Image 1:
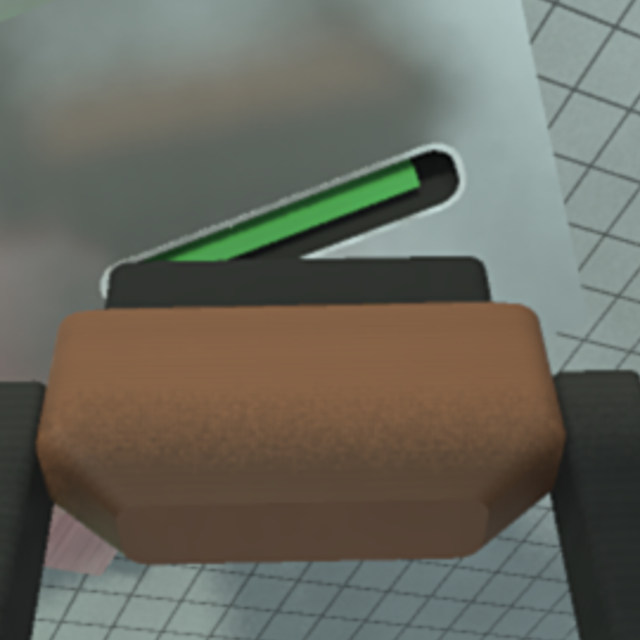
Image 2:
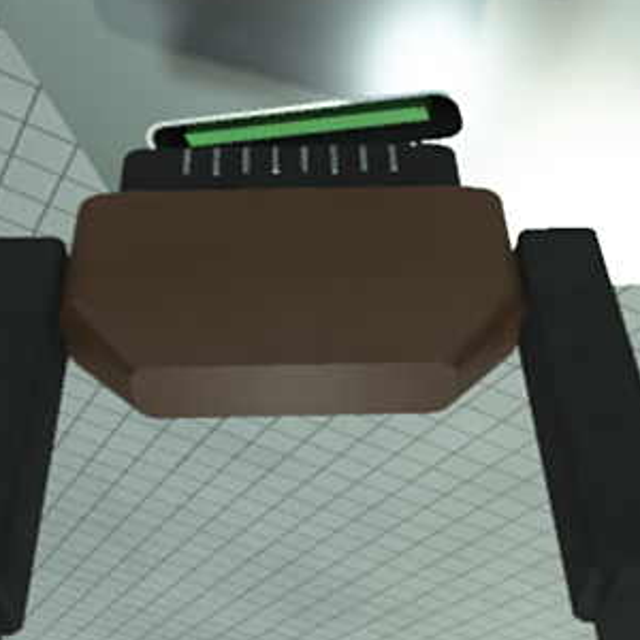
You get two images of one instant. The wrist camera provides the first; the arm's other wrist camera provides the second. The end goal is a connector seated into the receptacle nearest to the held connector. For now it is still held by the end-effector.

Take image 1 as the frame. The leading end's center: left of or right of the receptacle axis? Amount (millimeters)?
right, 0.1 mm
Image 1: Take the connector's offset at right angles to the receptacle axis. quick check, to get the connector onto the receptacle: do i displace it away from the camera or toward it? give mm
toward the camera, 1.0 mm
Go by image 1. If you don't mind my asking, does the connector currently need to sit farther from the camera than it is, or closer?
closer
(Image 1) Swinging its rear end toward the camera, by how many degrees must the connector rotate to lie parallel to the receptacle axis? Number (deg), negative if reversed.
1
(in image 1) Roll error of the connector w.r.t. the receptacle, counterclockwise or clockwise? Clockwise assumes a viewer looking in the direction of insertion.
clockwise
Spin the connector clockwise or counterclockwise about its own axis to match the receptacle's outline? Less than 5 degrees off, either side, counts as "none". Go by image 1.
counterclockwise
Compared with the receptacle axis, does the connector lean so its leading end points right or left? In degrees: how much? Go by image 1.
right, 10 degrees
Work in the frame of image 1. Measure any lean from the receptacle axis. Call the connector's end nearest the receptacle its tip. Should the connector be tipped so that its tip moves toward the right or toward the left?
Its tip should move toward the left.
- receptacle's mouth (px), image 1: (283, 235)
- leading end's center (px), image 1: (298, 281)
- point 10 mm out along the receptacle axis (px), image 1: (303, 305)
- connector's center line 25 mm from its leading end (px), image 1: (302, 511)
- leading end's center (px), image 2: (290, 165)
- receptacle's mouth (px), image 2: (301, 132)
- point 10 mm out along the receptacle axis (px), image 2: (286, 203)
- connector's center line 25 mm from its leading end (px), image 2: (293, 371)
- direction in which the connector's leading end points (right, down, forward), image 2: [-0.02, -0.69, 0.72]
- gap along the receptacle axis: 5.7 mm
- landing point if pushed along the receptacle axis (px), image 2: (298, 126)
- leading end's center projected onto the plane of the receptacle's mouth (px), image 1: (287, 242)
